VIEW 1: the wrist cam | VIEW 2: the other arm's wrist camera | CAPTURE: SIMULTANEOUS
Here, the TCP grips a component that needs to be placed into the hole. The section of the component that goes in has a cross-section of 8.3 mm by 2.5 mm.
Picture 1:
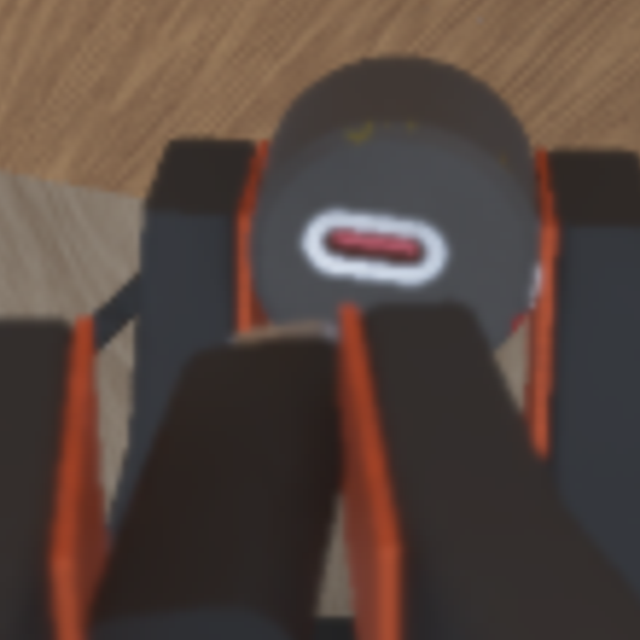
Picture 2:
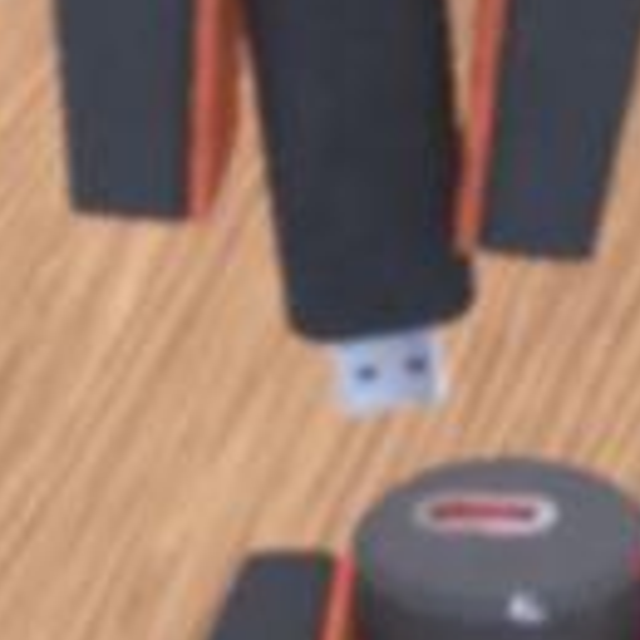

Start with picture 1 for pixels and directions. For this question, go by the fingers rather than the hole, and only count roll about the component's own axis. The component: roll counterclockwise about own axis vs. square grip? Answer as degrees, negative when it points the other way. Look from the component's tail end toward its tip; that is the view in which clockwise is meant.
+13

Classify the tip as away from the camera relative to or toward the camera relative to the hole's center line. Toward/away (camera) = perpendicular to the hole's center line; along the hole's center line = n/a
Away

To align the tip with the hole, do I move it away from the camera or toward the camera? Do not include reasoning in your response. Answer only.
Toward

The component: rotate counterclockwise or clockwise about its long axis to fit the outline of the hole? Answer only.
Clockwise

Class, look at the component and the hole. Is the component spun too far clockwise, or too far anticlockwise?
anticlockwise

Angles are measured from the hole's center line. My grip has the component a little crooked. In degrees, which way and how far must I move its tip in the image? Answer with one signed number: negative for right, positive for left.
3°

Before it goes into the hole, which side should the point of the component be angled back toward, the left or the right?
It should be angled back toward the left.
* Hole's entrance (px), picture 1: (374, 247)
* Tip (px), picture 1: (283, 338)
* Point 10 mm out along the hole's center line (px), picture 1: (368, 305)
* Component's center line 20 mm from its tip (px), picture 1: (241, 480)
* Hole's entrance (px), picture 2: (483, 513)
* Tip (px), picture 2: (393, 403)
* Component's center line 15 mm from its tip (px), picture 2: (370, 212)
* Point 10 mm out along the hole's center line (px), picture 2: (480, 398)
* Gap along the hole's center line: 11.0 mm
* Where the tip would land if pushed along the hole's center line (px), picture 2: (400, 532)
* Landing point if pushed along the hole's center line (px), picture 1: (295, 273)

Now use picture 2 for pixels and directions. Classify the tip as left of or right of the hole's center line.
Left

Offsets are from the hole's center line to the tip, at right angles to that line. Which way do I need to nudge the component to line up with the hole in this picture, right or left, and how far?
Right, 6.5 mm
